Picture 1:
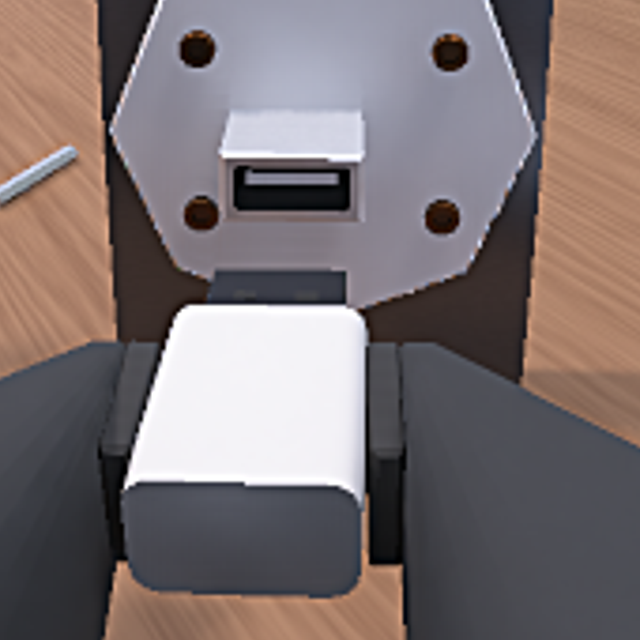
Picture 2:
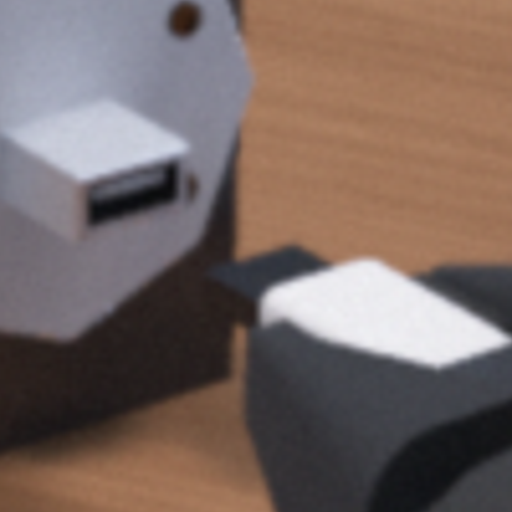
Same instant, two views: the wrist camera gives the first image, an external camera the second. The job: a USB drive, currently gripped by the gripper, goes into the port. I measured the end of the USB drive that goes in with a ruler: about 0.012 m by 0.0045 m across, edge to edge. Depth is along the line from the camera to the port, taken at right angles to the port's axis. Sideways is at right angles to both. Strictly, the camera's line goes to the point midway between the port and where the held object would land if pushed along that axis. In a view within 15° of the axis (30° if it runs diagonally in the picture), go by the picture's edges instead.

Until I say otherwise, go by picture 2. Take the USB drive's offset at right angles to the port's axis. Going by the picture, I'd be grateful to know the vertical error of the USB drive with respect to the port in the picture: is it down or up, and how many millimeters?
Down, 1 mm
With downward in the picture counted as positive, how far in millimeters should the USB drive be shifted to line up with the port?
-1 mm
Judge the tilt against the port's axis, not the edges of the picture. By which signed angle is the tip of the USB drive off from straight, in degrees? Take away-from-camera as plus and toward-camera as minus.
+2°
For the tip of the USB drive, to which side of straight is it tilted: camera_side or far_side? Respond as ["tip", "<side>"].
["tip", "far_side"]
